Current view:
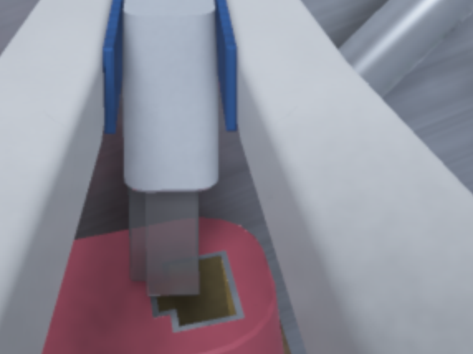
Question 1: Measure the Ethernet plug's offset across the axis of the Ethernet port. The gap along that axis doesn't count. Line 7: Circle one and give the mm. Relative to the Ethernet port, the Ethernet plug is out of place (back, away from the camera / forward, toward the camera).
Back, away from the camera, 3.4 mm
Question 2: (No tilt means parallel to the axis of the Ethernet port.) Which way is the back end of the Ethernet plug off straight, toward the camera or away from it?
Away from the camera, by 4°.
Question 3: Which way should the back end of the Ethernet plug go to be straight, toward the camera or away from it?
Toward the camera, by 4°.
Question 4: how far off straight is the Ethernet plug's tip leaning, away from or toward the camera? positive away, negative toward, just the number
-4°
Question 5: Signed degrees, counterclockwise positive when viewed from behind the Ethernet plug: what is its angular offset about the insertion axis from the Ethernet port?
-6
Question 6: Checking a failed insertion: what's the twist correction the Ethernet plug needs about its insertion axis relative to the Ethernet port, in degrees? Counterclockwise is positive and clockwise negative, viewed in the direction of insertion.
6°
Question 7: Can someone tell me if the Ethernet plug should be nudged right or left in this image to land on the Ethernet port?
It should be nudged right.
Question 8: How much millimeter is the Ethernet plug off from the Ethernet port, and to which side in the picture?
3.3 mm to the left
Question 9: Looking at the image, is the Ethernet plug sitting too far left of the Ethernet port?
Yes
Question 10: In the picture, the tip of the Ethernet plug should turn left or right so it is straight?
right
